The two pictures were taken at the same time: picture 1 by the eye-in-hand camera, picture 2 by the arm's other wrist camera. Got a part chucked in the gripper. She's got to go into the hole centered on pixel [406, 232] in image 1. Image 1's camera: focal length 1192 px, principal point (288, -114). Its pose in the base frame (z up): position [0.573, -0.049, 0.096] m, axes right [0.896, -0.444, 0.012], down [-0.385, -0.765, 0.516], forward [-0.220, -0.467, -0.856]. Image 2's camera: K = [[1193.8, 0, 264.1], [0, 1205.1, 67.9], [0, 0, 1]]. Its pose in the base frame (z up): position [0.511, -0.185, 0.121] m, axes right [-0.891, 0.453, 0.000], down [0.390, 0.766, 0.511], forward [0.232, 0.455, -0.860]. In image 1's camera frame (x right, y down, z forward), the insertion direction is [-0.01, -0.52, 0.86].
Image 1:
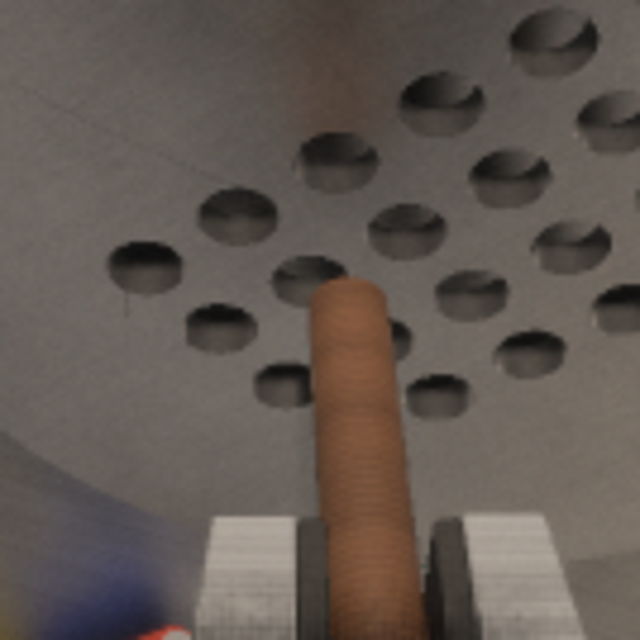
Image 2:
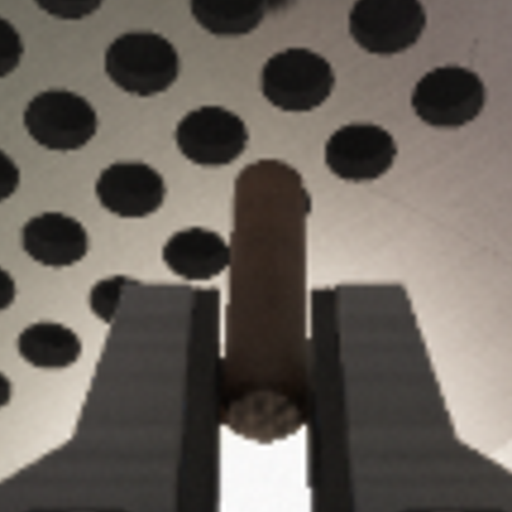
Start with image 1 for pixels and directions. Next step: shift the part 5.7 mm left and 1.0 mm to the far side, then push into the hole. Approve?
No. That move goes the wrong way. Shift the part 5.7 mm right and 1.0 mm to the far side. Then slide it straight in.
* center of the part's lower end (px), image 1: (346, 298)
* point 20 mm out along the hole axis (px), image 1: (432, 435)
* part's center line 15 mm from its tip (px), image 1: (361, 464)
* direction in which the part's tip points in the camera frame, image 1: [-0.03, -0.52, 0.86]
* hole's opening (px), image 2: (211, 136)
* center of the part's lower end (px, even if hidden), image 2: (269, 184)
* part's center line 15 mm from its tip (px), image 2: (266, 290)
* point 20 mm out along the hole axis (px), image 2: (202, 267)
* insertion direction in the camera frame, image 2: [0.00, -0.51, 0.86]
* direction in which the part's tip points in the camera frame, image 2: [0.02, -0.51, 0.86]
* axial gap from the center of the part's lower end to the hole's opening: 7.5 mm
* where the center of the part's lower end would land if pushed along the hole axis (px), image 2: (269, 139)
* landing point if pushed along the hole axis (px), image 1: (342, 230)
